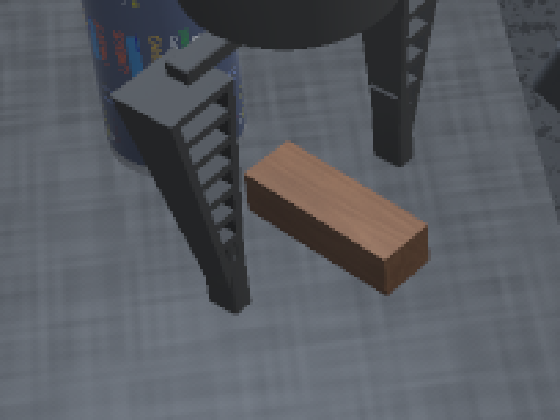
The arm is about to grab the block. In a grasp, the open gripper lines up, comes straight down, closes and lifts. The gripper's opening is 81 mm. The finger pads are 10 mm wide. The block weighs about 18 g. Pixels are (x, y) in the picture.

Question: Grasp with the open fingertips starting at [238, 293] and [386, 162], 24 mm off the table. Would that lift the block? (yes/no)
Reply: no
